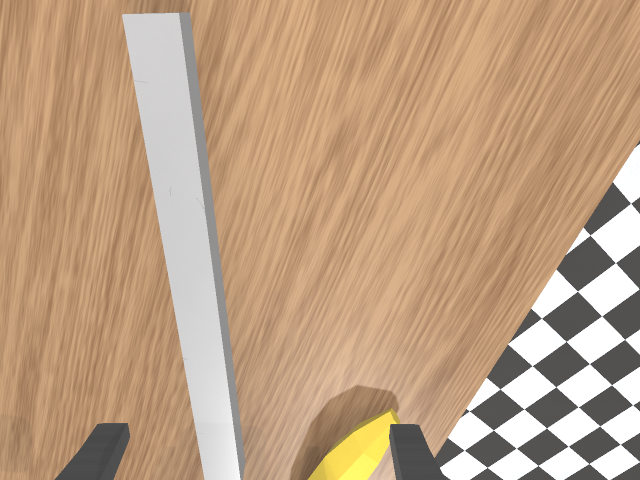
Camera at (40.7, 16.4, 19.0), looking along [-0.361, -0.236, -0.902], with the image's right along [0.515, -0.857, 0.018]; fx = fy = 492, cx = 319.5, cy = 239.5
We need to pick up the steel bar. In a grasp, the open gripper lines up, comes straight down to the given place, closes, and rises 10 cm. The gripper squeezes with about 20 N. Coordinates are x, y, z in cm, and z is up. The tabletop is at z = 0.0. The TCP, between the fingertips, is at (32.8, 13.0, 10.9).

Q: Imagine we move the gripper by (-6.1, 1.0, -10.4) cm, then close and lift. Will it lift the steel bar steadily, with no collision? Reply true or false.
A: true

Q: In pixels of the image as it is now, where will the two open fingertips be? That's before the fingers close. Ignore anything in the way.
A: (135, 327) and (263, 328)

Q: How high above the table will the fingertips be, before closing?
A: 0.5 cm
